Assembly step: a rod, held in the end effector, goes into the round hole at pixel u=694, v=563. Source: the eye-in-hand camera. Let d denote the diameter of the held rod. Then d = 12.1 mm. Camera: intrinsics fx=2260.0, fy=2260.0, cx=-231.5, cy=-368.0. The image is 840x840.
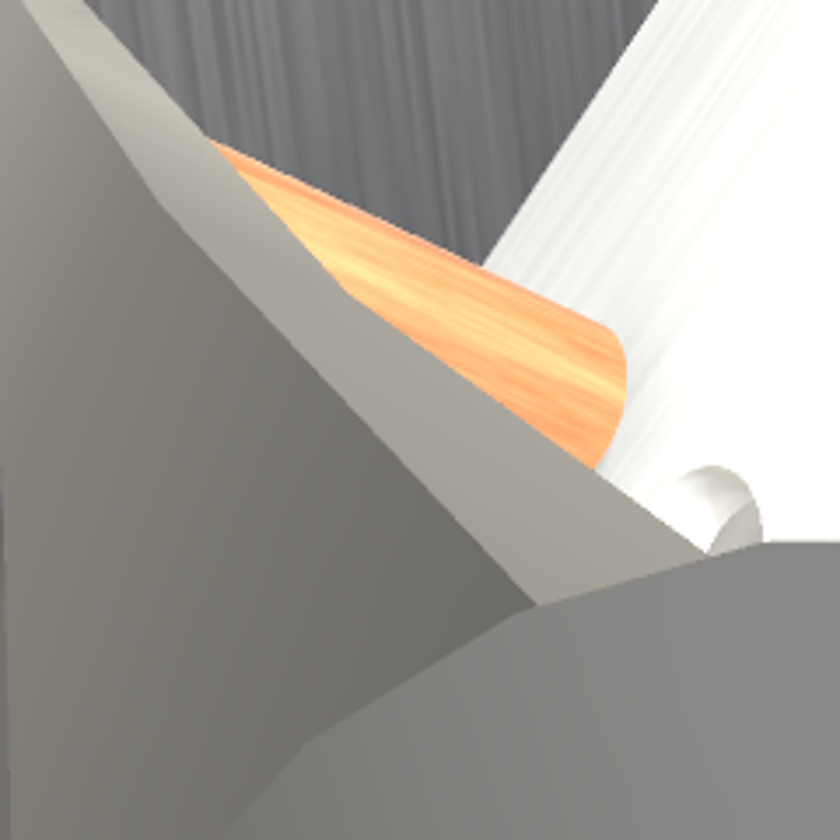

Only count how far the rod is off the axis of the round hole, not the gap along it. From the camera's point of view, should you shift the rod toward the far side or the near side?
The near side
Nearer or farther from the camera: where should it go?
nearer
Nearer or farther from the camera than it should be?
farther
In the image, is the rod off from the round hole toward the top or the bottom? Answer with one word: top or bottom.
top
